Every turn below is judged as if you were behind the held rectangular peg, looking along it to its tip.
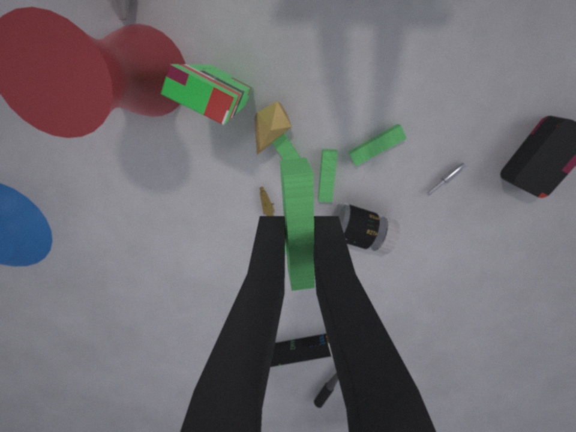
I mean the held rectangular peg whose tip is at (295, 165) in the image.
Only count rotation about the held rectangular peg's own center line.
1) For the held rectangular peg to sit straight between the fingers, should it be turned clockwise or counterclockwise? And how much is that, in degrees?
Counterclockwise, 7°
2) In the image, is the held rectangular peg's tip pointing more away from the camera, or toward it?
Toward
